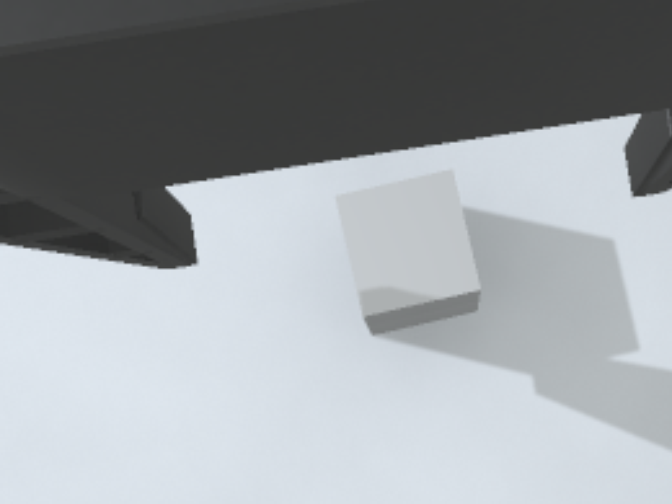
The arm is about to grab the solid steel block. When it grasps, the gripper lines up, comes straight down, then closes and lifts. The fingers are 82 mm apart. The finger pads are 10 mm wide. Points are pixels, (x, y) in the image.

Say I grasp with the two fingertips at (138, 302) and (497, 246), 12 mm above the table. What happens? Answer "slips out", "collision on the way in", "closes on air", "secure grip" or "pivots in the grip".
secure grip
